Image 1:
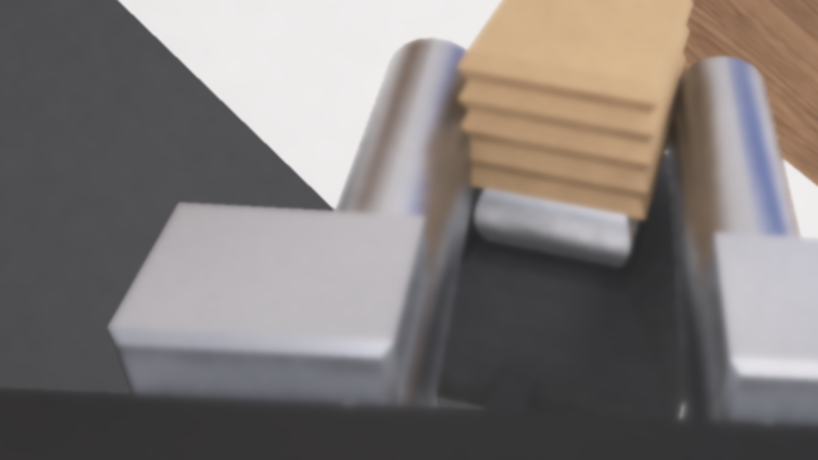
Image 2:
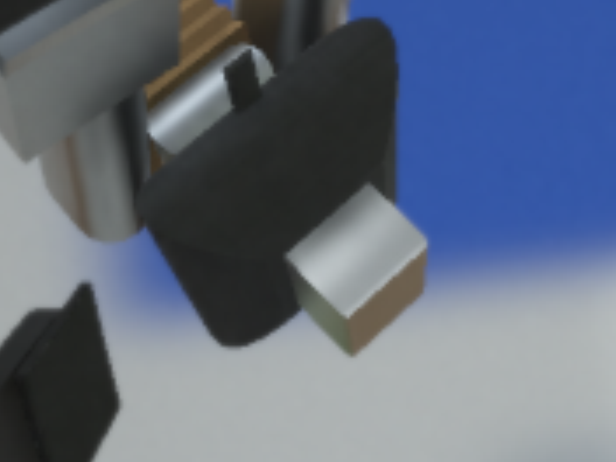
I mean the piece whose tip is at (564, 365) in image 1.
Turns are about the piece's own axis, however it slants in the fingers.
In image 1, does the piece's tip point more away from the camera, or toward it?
Away
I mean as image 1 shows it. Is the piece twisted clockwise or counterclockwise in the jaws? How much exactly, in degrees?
Clockwise, 12.3°
